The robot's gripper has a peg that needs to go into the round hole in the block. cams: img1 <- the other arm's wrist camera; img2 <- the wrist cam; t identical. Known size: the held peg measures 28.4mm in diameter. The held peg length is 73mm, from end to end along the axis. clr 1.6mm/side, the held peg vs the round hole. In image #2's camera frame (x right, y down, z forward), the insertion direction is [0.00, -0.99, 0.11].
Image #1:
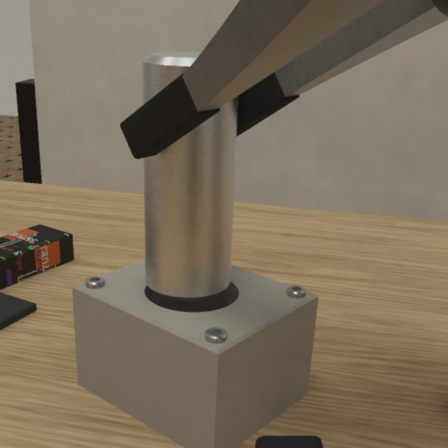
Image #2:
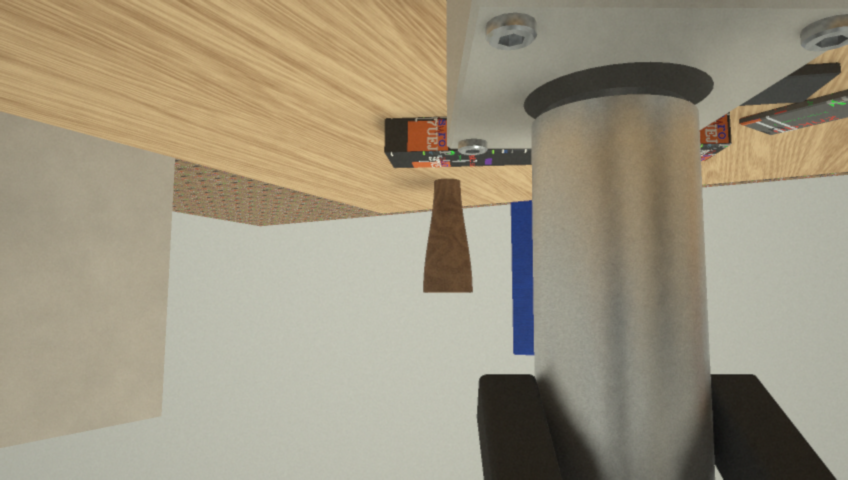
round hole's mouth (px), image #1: (191, 290)
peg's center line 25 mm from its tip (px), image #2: (614, 249)
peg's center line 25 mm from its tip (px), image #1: (188, 213)
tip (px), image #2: (611, 112)
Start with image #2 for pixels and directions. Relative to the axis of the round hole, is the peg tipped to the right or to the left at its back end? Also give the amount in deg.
1° left
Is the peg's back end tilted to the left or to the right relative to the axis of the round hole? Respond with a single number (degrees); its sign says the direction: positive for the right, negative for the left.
-1
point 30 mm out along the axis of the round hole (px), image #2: (620, 268)
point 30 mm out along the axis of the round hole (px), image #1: (193, 204)
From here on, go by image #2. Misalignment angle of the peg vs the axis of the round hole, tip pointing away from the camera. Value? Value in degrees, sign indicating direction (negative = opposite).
-1
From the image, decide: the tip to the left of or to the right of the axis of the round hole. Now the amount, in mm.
0.6 mm left
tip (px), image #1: (187, 285)
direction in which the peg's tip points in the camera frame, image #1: [-0.02, 0.92, 0.39]
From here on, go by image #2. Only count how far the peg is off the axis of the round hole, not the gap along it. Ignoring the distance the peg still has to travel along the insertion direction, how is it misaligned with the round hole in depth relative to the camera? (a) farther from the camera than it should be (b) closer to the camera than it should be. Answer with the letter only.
a
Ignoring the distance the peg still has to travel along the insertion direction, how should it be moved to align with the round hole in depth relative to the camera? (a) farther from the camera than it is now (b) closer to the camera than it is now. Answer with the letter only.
b
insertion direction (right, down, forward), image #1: [-0.03, 0.91, 0.41]
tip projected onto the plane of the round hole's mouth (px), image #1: (187, 289)
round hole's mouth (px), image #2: (613, 100)
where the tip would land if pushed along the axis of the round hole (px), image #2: (610, 103)
